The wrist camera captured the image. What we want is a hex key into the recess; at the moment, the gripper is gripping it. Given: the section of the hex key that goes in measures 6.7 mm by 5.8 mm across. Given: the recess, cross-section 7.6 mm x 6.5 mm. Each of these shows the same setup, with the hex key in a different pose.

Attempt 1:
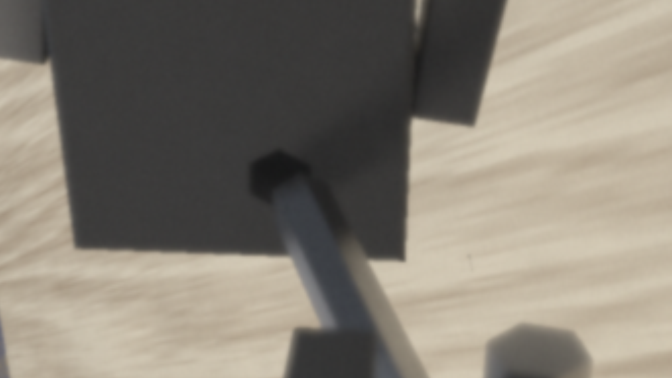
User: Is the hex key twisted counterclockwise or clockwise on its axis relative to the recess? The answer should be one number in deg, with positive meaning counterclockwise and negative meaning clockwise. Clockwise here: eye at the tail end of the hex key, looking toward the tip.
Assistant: -1
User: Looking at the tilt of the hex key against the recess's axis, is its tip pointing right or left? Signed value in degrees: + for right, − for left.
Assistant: -16

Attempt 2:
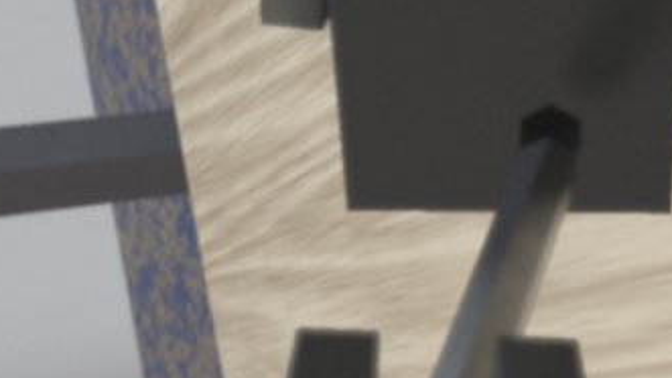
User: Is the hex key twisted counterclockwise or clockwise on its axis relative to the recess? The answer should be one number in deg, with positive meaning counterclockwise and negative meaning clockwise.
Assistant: -1
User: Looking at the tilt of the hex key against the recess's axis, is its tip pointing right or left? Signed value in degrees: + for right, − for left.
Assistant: 10

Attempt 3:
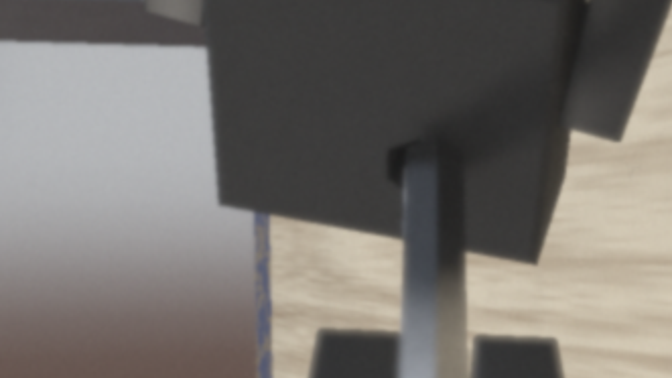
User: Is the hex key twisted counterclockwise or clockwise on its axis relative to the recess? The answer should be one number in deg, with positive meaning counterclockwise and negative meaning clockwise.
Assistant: -2
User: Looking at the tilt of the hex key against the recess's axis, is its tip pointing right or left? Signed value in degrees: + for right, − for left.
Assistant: -12
